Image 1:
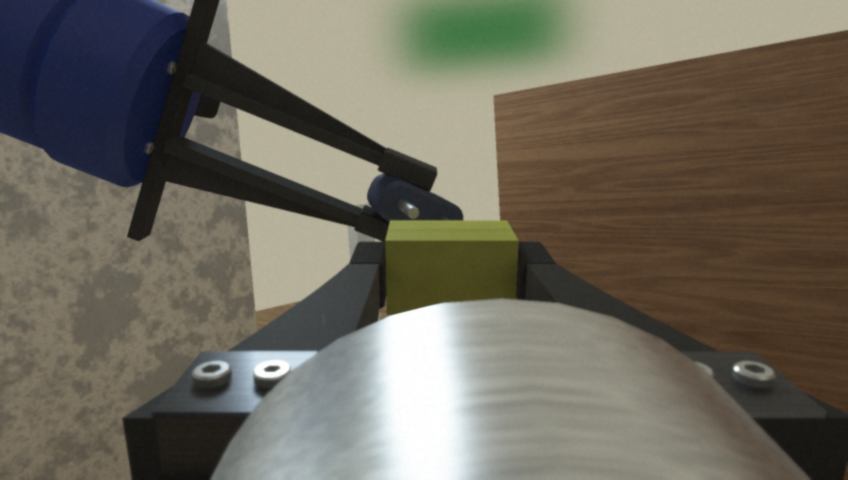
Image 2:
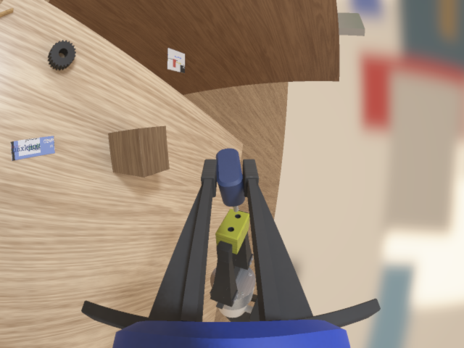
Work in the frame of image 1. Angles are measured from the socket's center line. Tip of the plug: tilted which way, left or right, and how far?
16° to the right

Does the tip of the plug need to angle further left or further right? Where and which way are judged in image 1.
Further left

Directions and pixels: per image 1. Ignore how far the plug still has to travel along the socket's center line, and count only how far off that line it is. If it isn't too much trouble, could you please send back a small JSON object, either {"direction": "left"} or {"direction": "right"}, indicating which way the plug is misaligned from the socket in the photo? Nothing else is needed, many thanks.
{"direction": "left"}

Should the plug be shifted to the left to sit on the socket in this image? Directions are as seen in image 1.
No

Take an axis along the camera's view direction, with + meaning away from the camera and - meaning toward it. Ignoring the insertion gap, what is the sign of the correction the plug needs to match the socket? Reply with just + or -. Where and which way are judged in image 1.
+

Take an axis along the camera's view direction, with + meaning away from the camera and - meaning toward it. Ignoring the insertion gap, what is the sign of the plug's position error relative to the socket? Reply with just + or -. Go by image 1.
-

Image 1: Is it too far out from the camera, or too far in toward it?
Too far in toward the camera, 2.0 mm.
